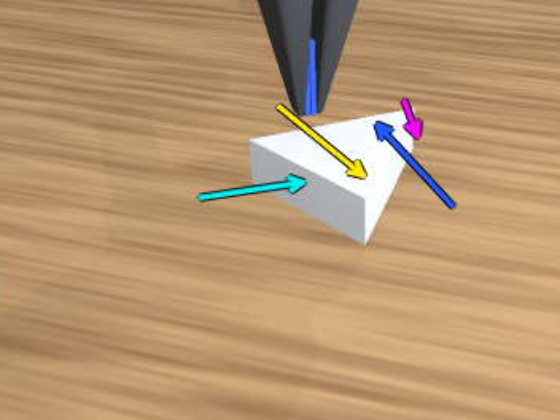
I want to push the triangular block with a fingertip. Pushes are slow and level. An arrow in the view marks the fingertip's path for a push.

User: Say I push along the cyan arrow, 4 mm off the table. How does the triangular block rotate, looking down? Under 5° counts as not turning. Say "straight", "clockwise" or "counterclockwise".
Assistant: clockwise
